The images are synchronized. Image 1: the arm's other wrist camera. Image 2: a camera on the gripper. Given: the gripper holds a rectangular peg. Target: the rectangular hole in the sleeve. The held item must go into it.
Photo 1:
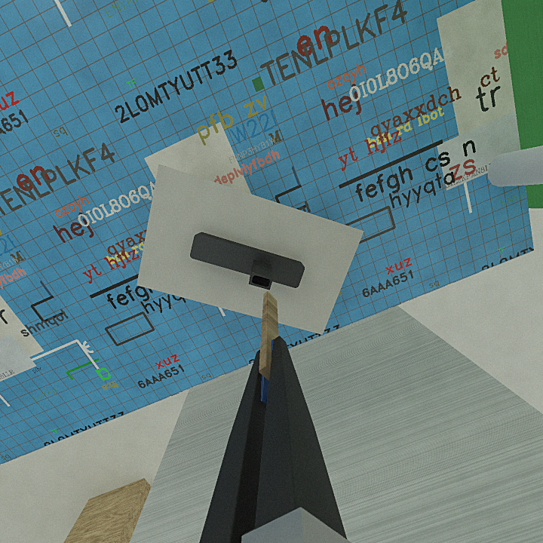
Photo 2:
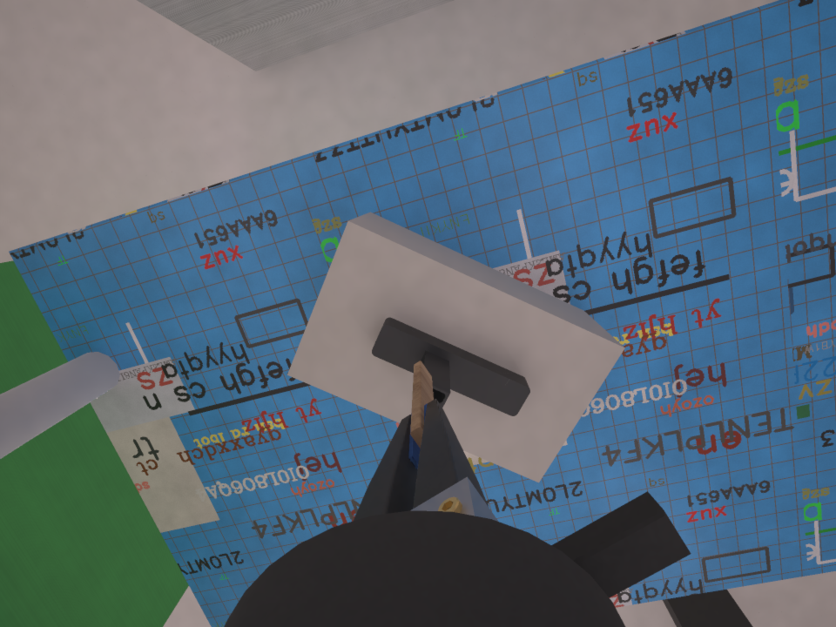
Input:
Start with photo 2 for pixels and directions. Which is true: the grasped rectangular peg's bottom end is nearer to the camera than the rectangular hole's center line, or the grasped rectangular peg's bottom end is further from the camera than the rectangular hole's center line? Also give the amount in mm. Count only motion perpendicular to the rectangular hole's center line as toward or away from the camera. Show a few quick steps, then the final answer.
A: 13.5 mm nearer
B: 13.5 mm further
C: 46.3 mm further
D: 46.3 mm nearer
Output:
Photo 2: leading end at (422, 371), rectangular hole at (432, 394)
Photo 1: leading end at (270, 297), rectangular hole at (261, 281)
Let g be the gap along the axis, d the offset away from photo 2's camera, and s the offset to the right in photo 2
s ≈ -6.2 mm
In photo 2 it looks -11.8 mm out along the axis: 0.45 g + 0.89 d + 0.03 s = -11.8
In photo 1 it looks 12.6 mm out along the axis: 0.29 g - 0.95 d + 0.07 s = 12.6
Solving: g = 0.8 mm, d = -13.5 mm
So: A
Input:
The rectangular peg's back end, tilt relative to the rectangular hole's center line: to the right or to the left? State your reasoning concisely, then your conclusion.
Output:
Leading end at (422, 371)
50 mm back along its center line: (423, 408)
If it were straight, that would be at (417, 419)
The difference has a component of 4.9 px to the right
At about 2.37 px/mm, that's 4.9 / 2.37 = 2.1 mm
Its back end leans asin(2.1 / 50) = 2° that way, so its leading end points to the left
So: right
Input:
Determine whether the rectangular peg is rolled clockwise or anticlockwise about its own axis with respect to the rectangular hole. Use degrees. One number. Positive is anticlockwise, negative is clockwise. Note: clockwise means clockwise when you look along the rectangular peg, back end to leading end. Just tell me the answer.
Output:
-32
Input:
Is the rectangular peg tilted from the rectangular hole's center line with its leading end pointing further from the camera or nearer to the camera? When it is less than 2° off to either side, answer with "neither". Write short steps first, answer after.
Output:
If it were straight, the rectangular peg would be seen about 24° from end-on
It's seen about 18° from end-on
Its back end leans 24 - 18 = 6° nearer to the camera, so its leading end points further from the camera
So: further
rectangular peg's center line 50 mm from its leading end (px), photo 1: (270, 337)
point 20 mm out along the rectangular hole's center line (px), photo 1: (260, 290)
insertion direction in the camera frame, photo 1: [-0.04, -0.27, 0.96]
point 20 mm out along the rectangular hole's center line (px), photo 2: (431, 413)
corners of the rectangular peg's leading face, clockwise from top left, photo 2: (413, 365), (420, 360), (432, 377), (425, 382)
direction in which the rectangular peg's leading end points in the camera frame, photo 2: [0.01, -0.18, 0.98]
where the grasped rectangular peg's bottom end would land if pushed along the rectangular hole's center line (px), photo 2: (422, 370)
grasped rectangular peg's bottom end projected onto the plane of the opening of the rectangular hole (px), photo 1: (270, 297)
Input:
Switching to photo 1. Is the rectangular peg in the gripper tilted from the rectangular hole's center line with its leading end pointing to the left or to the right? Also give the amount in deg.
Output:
right, 2°
